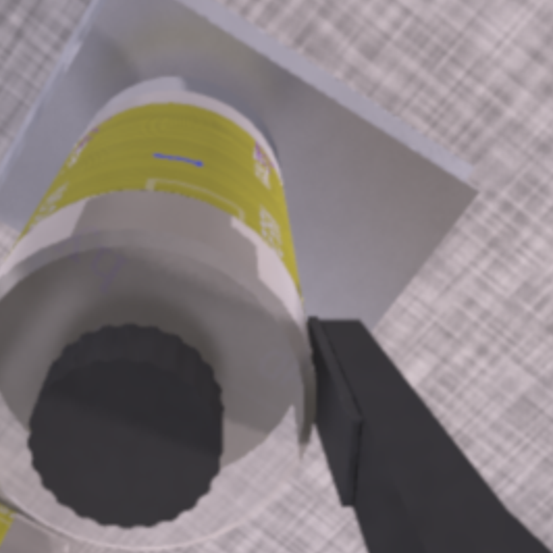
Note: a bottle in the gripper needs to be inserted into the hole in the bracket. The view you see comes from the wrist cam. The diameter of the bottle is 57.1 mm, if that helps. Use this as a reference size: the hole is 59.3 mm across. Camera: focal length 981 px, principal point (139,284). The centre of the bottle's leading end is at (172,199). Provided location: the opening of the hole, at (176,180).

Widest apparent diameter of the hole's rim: 206 px
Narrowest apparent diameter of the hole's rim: 199 px
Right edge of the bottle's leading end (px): (273,213)
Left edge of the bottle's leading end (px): (71,184)
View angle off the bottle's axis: 17°
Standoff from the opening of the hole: 27 mm
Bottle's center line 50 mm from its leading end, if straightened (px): (162,266)
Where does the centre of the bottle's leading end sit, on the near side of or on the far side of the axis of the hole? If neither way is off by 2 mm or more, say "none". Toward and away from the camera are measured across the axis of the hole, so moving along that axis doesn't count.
Near side
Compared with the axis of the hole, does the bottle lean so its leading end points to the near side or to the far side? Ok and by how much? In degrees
0°
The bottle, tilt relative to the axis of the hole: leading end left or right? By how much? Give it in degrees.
Right, 1°
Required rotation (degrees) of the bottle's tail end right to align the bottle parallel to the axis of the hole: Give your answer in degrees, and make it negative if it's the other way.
1
